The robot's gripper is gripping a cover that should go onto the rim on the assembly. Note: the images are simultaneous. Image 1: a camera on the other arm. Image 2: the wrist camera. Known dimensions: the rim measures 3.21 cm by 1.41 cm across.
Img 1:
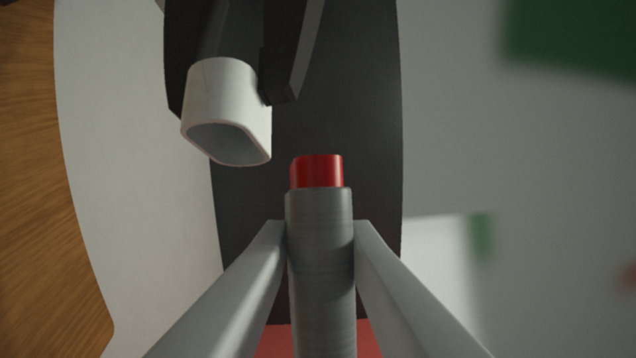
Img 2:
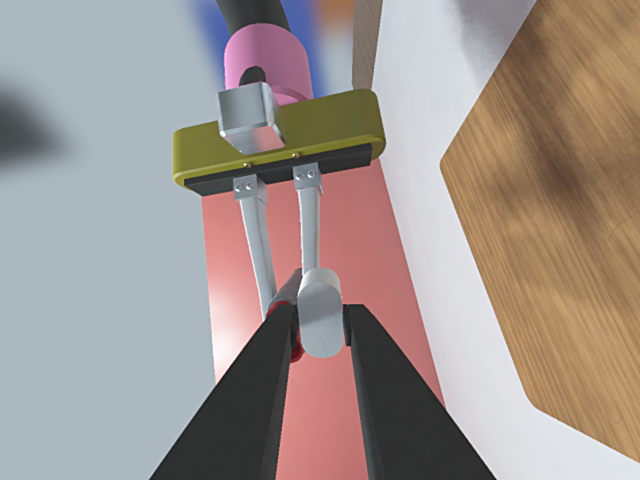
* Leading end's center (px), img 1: [229, 147]
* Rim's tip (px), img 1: [313, 162]
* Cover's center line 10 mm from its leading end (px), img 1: [231, 115]
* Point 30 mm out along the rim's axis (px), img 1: [309, 76]
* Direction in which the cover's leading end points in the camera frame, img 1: [0.04, 0.97, -0.26]
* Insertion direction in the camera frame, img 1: [0.04, 0.99, -0.09]
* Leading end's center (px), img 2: [322, 301]
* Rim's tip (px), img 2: [284, 335]
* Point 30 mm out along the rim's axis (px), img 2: [268, 370]
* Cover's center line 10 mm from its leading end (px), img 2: [321, 312]
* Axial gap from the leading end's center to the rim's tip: 3.1 mm
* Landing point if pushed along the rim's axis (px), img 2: [322, 299]
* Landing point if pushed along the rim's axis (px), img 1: [229, 158]
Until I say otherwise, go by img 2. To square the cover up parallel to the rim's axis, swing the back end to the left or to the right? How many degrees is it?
4° left
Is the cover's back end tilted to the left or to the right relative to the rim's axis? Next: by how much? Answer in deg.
4° right
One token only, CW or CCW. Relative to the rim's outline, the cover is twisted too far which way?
CW
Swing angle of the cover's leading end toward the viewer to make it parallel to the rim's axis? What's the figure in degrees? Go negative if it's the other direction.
-9
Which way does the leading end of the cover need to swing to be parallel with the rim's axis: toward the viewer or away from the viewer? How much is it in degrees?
9° away
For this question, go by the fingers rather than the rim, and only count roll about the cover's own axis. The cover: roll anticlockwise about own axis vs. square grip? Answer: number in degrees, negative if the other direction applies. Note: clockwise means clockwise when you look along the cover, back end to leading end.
3
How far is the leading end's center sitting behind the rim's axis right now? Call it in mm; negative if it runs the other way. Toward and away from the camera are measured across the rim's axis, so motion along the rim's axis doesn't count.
-25.3
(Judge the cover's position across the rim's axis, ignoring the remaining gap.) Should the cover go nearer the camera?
No
